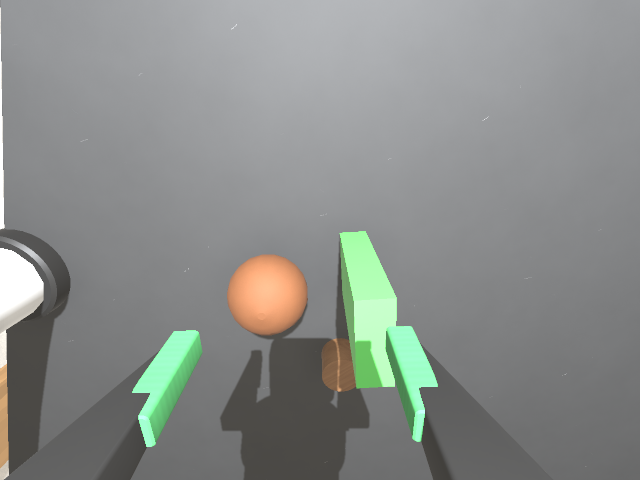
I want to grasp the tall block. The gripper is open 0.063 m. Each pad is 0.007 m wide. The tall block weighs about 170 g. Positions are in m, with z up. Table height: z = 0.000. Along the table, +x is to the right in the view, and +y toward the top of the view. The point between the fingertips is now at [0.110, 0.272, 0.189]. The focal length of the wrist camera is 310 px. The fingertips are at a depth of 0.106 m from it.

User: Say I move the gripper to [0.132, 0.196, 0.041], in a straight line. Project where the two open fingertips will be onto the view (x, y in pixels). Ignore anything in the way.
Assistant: [297, 306] and [369, 304]

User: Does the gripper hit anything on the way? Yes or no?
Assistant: Yes

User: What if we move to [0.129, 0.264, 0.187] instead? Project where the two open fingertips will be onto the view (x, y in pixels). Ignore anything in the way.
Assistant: [257, 358] and [435, 355]
